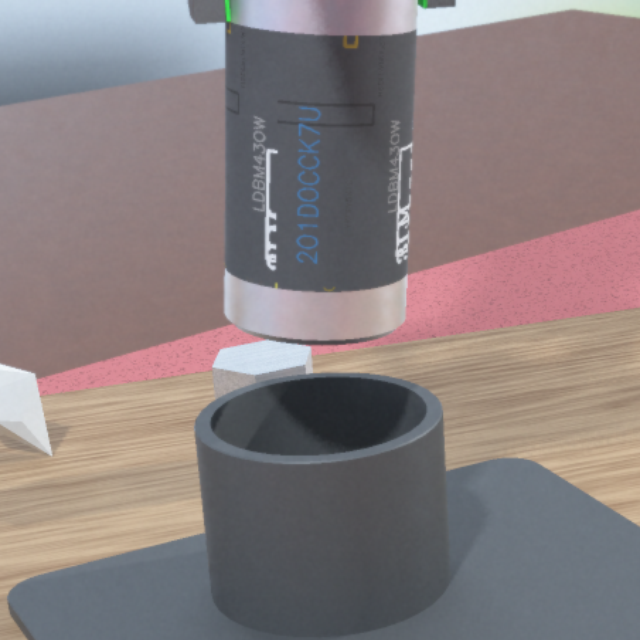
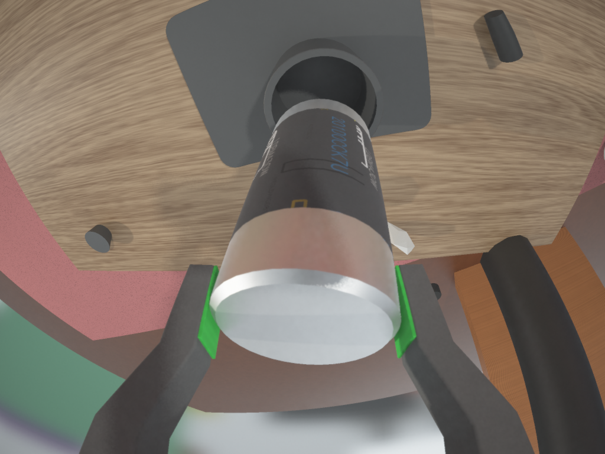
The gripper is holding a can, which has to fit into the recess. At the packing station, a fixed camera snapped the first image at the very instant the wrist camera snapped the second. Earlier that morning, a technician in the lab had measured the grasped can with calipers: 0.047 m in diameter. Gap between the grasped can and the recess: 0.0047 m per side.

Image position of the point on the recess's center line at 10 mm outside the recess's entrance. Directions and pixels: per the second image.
(325, 114)
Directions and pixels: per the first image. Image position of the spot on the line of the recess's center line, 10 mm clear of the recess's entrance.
(316, 378)
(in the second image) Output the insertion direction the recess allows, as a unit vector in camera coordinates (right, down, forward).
[0.00, -0.68, 0.73]
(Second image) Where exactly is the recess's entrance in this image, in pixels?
(324, 107)
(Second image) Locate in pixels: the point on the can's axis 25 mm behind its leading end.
(319, 170)
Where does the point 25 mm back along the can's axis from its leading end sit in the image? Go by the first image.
(317, 227)
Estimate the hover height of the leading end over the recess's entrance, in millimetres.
22
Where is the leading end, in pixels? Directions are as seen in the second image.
(321, 143)
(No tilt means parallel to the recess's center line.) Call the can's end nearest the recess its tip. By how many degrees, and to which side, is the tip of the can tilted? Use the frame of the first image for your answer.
5° to the left
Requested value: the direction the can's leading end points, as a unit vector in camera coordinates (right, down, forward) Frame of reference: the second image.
[0.09, -0.69, 0.72]
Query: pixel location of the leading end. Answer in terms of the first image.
(315, 320)
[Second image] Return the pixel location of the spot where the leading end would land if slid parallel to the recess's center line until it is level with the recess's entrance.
(319, 125)
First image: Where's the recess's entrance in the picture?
(319, 414)
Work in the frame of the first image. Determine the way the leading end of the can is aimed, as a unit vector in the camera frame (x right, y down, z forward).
[-0.06, 0.94, 0.34]
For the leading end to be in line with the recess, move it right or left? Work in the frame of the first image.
left
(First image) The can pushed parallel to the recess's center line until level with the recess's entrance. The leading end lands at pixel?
(321, 399)
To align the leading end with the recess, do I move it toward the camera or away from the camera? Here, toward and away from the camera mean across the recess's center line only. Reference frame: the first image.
toward
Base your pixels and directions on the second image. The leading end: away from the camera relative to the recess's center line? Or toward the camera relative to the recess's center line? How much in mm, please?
10 mm away
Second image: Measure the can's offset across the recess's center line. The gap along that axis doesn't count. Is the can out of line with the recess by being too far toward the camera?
No
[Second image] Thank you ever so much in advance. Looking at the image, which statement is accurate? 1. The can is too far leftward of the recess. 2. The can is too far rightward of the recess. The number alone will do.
1
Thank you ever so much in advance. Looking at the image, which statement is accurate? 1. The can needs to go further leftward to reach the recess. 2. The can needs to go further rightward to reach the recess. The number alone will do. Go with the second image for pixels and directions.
2
